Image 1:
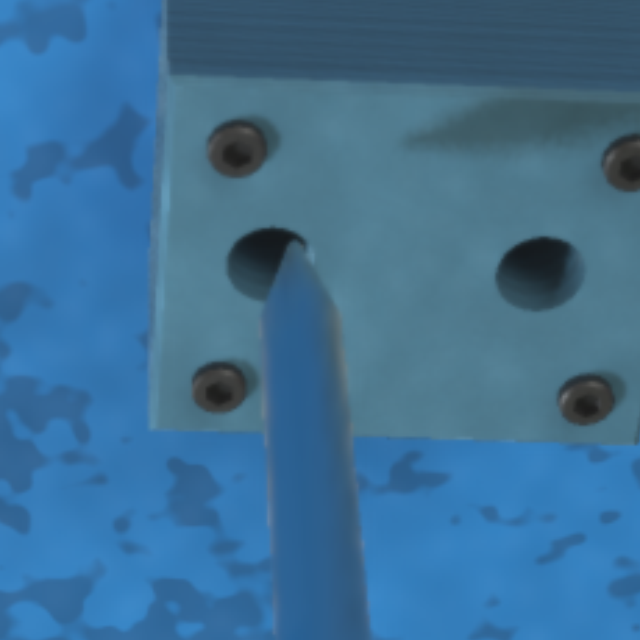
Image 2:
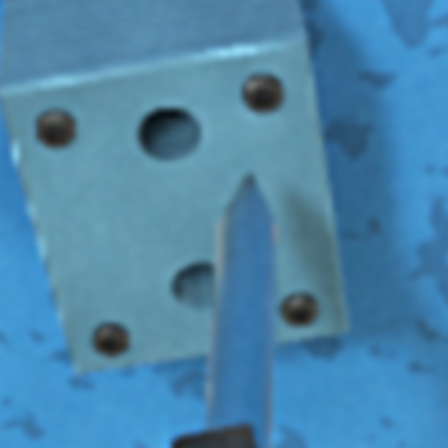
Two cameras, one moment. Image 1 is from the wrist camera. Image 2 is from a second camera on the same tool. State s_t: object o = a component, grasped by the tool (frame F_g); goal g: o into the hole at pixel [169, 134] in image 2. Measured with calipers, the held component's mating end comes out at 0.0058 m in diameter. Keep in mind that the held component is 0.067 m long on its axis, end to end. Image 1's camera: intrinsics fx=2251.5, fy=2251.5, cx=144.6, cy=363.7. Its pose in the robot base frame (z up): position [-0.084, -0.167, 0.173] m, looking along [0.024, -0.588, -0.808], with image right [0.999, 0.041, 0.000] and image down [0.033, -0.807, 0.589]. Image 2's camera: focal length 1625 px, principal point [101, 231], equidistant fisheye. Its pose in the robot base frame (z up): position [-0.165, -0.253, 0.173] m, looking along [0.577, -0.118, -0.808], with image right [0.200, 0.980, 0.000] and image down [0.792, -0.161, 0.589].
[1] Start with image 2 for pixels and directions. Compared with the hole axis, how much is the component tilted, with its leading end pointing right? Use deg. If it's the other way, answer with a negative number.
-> 6
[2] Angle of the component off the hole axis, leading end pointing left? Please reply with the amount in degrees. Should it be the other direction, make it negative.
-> -6
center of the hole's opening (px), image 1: [270, 265]
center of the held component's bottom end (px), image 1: [294, 245]
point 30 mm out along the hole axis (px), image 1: [290, 508]
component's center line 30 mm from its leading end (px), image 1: [316, 541]
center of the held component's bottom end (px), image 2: [249, 176]
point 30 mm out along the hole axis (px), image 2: [180, 307]
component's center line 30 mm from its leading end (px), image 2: [240, 370]
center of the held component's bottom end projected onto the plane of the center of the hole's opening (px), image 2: [243, 127]
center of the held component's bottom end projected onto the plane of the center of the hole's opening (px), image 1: [287, 178]
